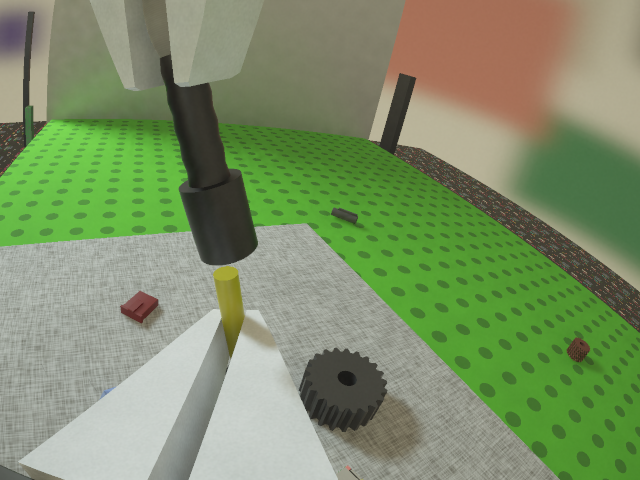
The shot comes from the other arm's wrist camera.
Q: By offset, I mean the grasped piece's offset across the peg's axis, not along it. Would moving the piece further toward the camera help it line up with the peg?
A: No
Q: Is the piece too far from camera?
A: No
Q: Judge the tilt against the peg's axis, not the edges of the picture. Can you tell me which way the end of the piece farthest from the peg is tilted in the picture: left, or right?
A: Left
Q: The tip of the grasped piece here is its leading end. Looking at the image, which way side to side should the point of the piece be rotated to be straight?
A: Left
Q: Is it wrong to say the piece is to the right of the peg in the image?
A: No
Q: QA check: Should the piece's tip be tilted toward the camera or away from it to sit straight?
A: The tip should be tilted 3.3° away from the camera.
